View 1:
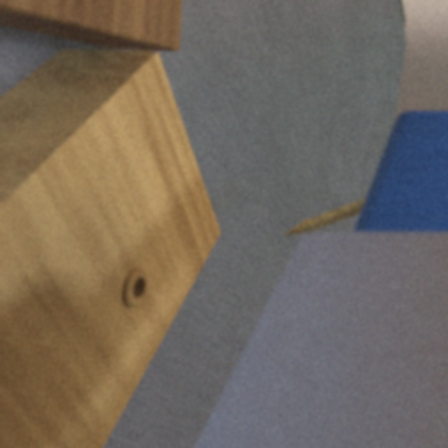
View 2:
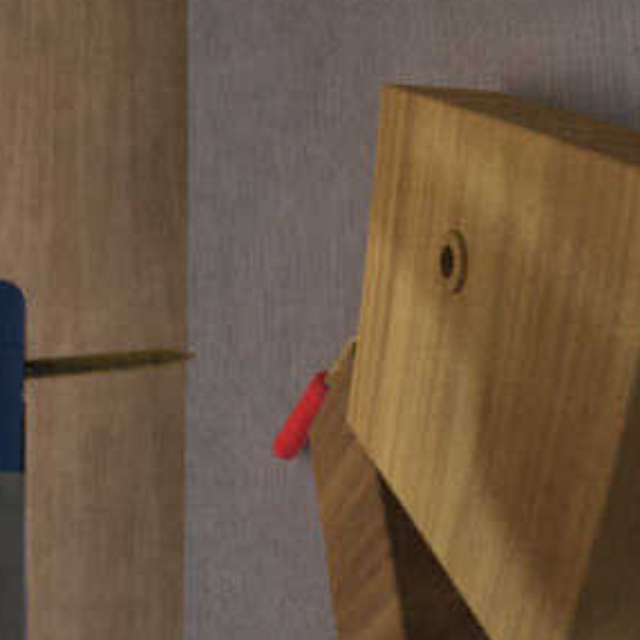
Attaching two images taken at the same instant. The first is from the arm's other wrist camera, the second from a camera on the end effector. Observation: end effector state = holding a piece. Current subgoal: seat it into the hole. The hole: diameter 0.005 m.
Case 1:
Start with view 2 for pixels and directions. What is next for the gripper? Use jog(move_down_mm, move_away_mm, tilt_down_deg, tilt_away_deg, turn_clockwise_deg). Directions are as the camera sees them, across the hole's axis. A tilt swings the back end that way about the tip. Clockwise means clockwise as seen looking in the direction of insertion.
jog(-13.5, -7.2, -6, -21, 0)
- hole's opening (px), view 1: (139, 287)
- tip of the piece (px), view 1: (285, 234)
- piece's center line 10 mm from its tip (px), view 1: (328, 218)
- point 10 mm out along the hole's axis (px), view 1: (183, 287)
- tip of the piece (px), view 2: (195, 355)
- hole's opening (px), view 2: (447, 262)
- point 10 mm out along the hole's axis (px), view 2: (382, 261)
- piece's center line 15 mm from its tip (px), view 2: (95, 364)
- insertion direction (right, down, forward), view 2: [0.99, 0.02, 0.10]
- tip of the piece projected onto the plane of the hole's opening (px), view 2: (427, 353)
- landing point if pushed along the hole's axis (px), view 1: (123, 235)
